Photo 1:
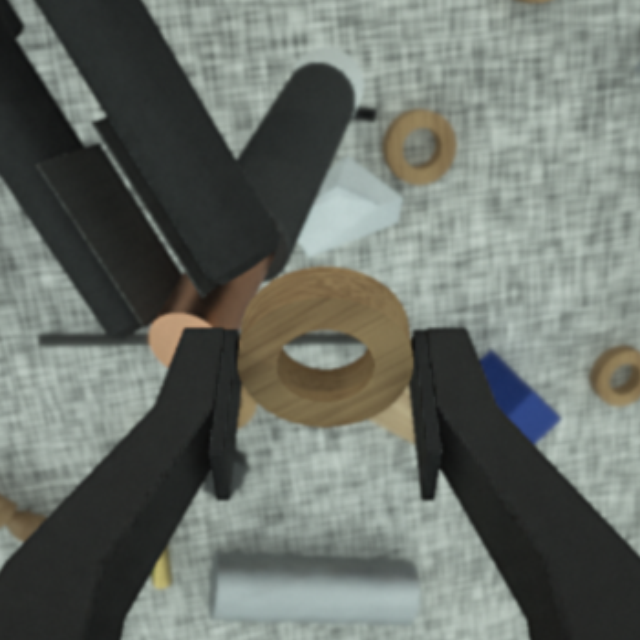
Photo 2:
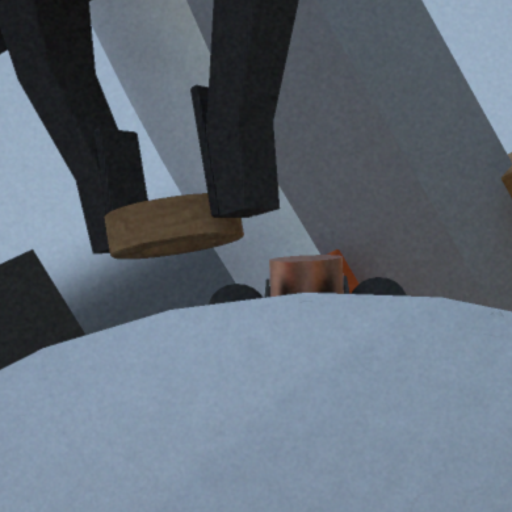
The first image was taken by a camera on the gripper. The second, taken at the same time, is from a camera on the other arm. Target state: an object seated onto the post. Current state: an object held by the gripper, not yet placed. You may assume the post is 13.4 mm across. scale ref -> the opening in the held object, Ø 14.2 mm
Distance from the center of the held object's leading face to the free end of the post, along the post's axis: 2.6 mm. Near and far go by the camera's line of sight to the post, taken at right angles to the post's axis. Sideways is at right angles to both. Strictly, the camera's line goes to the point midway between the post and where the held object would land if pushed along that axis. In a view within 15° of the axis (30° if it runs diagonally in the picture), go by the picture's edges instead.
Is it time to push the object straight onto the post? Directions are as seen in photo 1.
No. Swing the object's back end 12° to the left, pivoting on its leading end. Shift the object 1.91 cm to the left and 1.64 cm away from the viewer. Then slide it straight on.
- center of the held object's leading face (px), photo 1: [325, 334]
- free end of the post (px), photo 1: [187, 346]
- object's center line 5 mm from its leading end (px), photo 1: [325, 356]
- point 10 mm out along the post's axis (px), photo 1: [166, 385]
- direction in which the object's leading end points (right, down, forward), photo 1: [0.00, -0.70, 0.72]
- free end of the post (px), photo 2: [305, 258]
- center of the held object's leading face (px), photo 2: [178, 247]
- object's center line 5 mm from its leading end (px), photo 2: [174, 221]
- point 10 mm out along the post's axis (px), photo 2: [303, 203]
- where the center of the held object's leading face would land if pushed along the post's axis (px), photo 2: [179, 260]
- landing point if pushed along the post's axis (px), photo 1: [328, 323]
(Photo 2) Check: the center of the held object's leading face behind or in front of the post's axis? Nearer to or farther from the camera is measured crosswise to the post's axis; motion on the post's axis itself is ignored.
behind
